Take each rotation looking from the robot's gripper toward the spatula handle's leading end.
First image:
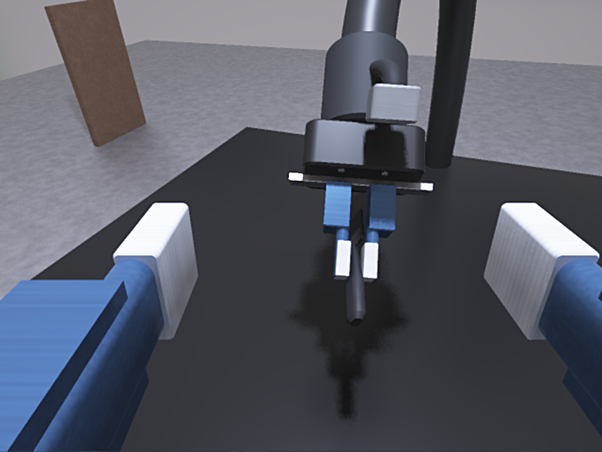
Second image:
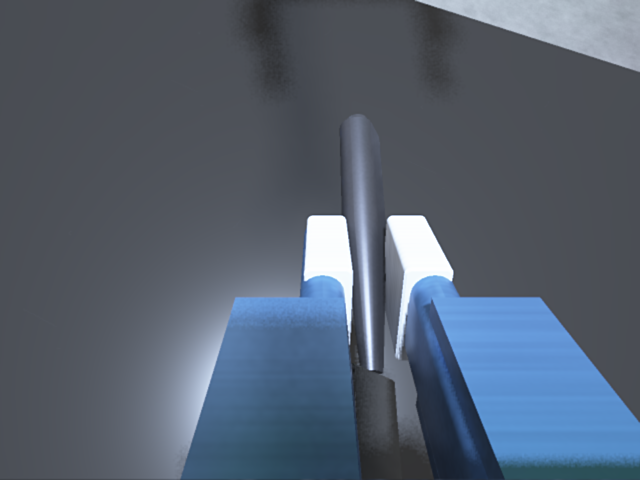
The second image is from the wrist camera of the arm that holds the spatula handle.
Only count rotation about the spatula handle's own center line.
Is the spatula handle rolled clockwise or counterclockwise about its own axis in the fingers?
Counterclockwise
